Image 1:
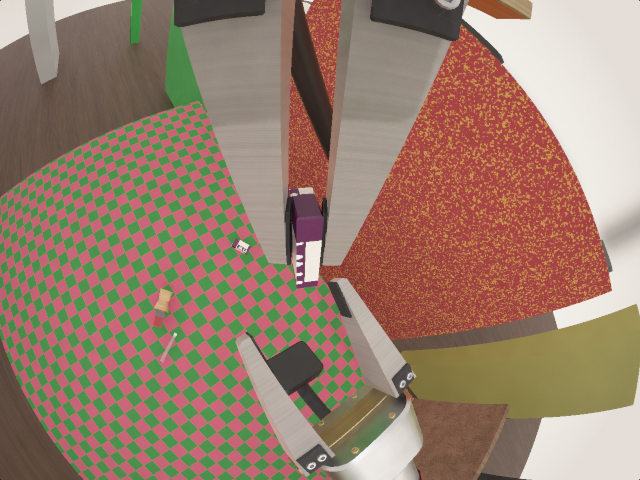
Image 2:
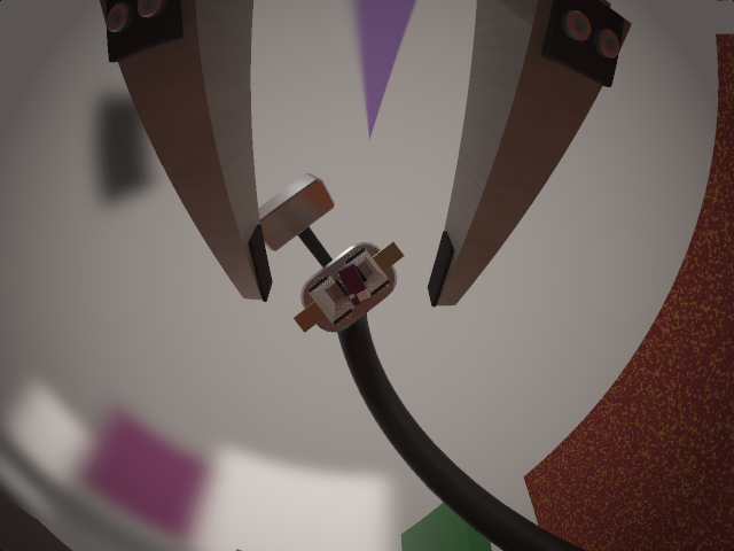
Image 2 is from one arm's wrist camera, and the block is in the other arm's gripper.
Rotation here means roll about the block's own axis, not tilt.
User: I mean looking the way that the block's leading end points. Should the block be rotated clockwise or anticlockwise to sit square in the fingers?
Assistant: clockwise
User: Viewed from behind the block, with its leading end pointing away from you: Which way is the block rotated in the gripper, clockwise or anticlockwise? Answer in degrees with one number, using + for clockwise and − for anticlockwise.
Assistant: -12
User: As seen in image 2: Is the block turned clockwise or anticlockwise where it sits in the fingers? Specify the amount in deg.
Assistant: 12° clockwise
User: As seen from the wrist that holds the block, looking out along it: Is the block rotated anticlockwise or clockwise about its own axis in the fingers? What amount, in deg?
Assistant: 12° anticlockwise
